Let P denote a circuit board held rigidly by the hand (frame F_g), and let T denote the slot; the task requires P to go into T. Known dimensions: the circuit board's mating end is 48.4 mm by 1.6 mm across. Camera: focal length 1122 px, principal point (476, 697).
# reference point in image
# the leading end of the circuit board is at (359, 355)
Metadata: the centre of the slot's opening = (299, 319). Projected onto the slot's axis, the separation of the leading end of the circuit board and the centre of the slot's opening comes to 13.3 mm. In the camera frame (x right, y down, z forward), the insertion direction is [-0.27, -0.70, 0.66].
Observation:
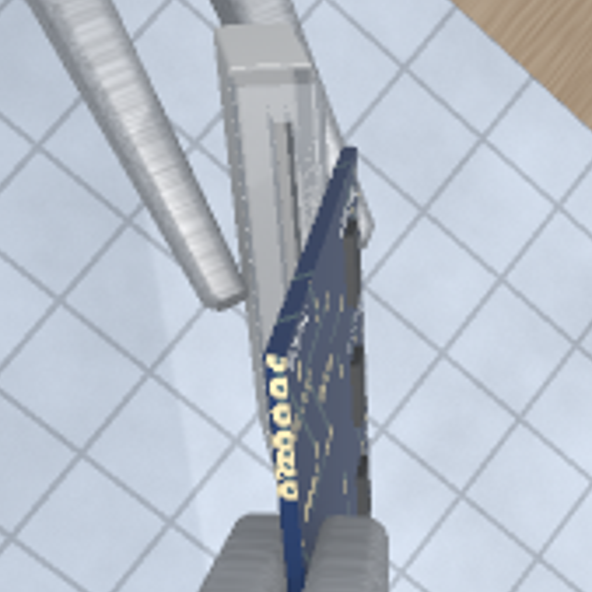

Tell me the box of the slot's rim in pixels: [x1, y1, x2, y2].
[274, 122, 319, 475]

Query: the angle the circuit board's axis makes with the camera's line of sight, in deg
25

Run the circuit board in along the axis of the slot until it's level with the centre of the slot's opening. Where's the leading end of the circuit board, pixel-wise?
(338, 306)

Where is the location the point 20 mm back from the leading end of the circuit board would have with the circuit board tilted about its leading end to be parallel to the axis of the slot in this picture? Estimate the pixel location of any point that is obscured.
(394, 443)

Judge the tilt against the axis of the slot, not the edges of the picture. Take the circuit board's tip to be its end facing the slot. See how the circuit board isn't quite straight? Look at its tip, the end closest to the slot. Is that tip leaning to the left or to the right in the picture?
Right

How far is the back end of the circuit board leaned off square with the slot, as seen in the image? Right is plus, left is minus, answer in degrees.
-15°

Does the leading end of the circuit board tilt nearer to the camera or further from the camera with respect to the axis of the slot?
further

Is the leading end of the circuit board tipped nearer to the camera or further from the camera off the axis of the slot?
further
